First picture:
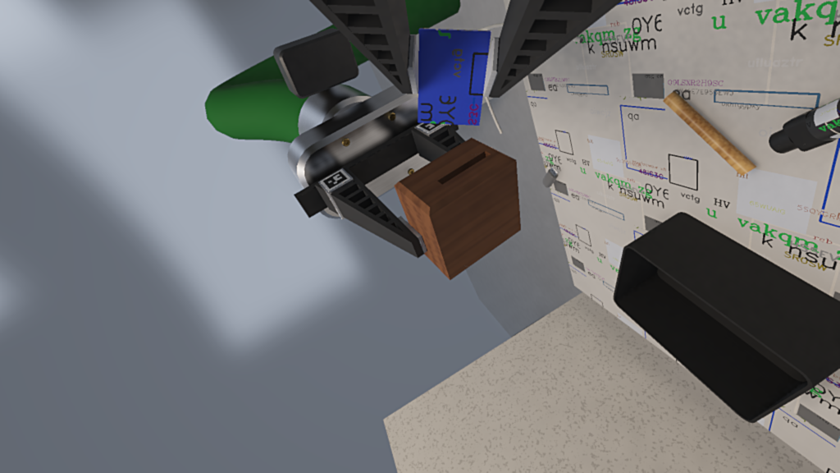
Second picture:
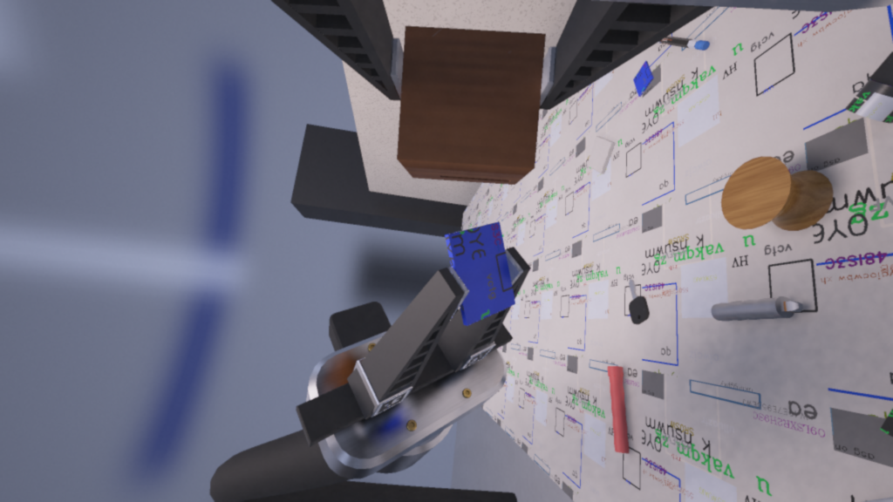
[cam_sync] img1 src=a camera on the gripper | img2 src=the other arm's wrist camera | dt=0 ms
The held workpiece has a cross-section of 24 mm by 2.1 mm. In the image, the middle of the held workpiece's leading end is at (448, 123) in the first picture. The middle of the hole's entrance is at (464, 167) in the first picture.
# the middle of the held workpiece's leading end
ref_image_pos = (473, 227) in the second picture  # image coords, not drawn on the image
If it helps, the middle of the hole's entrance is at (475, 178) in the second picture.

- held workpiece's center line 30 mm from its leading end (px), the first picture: (454, 36)
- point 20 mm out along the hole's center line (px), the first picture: (455, 124)
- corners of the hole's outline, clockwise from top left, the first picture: (437, 180), (485, 151), (490, 154), (442, 184)
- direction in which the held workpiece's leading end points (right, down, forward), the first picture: [-0.01, 0.76, 0.65]
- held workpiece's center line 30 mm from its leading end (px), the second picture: (489, 309)
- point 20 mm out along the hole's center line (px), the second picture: (471, 233)
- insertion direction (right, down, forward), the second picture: [0.07, -1.00, -0.05]
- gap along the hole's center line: 18 mm
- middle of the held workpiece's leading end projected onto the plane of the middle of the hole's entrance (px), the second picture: (477, 176)
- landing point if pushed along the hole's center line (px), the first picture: (456, 161)
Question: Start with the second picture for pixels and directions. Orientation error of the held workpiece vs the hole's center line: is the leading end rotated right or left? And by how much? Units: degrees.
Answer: left, 15.6°
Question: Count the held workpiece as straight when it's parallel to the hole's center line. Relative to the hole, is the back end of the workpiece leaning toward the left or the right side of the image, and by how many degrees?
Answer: Toward the right side, 15.6 degrees
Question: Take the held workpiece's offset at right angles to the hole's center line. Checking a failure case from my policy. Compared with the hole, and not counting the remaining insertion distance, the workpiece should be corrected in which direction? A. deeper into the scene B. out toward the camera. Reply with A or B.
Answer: A
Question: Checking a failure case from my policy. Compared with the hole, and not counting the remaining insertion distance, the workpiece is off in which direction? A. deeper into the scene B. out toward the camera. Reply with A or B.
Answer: B
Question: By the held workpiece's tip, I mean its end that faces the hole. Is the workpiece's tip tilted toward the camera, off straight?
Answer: Yes.
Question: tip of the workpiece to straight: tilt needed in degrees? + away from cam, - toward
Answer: +4.1°
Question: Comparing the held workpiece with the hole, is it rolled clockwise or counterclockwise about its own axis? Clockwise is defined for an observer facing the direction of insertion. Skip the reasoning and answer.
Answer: clockwise
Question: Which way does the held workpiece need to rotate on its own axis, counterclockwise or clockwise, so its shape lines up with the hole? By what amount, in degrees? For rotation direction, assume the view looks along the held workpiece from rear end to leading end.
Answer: counterclockwise, 37.3°
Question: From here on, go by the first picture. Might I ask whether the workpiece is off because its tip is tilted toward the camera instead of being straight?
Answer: Yes
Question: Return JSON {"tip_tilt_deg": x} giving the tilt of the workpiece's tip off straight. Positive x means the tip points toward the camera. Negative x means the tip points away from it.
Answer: {"tip_tilt_deg": 5.3}
